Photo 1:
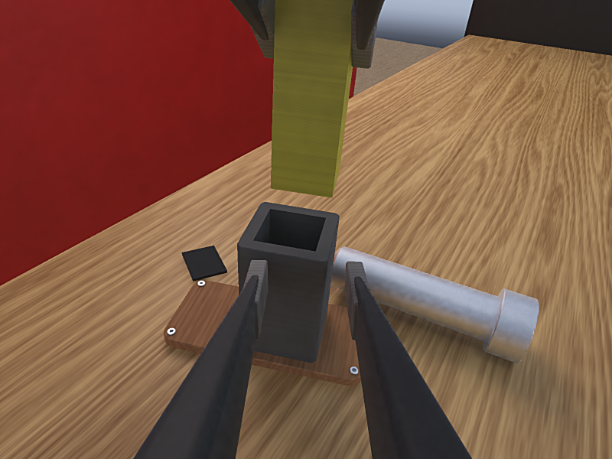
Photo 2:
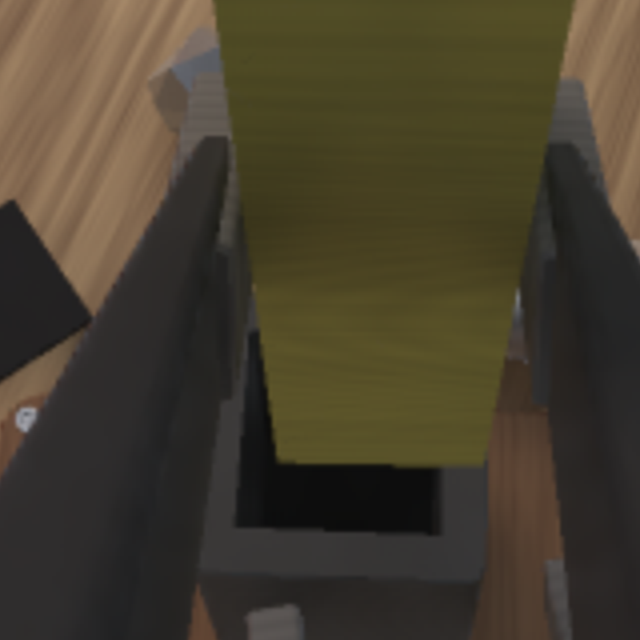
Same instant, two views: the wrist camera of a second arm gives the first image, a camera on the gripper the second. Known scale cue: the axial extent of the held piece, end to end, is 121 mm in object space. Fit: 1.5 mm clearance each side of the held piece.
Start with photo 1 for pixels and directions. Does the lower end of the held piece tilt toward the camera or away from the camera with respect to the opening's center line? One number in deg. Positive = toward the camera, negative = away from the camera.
0
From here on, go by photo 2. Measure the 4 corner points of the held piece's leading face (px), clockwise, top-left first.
[286, 269], [480, 273], [483, 466], [277, 462]
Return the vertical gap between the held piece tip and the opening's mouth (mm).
28 mm
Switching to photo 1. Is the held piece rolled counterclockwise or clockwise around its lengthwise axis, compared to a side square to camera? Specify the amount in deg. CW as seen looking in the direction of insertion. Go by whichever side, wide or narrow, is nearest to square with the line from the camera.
Clockwise, 8°
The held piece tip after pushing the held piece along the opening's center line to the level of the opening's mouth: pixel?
[302, 230]
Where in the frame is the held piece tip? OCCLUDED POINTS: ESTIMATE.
[306, 179]
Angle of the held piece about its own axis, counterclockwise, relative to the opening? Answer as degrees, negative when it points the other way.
1
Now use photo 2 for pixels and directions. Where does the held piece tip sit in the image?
[382, 365]
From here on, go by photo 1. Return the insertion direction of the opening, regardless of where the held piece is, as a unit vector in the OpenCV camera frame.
[-0.06, 0.82, 0.57]
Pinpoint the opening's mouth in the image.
[291, 228]
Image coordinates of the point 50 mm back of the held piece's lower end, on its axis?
[315, 63]
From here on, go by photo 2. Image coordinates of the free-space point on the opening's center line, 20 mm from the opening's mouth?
[340, 384]
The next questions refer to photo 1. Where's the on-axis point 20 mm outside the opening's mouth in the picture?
[293, 193]
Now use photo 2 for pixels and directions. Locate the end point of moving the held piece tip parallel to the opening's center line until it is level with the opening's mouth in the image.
[381, 429]
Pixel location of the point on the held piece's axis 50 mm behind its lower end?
[385, 212]
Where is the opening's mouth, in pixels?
[342, 429]
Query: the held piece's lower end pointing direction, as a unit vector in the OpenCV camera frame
[0.00, 0.53, 0.85]
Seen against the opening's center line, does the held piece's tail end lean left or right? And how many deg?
0°
